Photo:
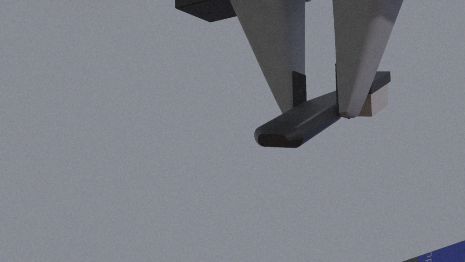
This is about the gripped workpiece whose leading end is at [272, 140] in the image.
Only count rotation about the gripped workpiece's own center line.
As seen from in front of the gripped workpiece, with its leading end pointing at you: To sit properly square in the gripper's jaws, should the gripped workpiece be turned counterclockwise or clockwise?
counterclockwise

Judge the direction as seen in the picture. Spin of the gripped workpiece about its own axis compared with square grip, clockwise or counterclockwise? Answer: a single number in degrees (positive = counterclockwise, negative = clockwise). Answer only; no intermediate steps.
-9

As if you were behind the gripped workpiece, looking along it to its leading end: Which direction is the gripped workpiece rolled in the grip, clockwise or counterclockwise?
counterclockwise
